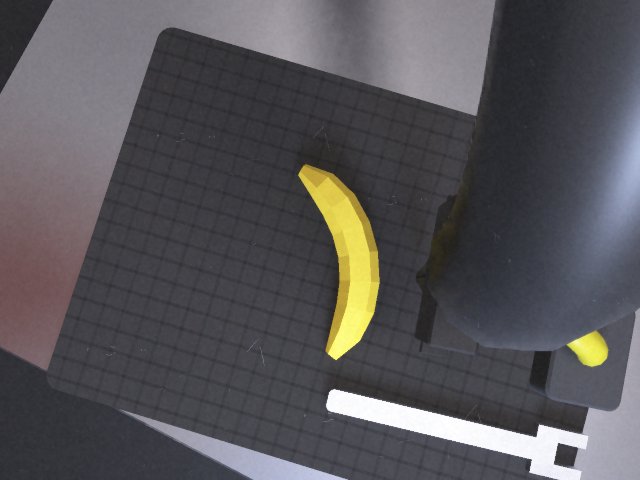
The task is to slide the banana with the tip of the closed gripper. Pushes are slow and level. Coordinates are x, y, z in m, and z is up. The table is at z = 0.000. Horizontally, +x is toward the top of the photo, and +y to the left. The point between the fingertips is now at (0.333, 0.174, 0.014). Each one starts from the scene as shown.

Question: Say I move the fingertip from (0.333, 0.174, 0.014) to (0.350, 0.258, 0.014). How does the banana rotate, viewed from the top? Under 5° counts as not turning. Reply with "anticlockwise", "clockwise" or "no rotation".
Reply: clockwise

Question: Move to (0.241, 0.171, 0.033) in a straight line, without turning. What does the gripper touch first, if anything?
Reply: Nothing
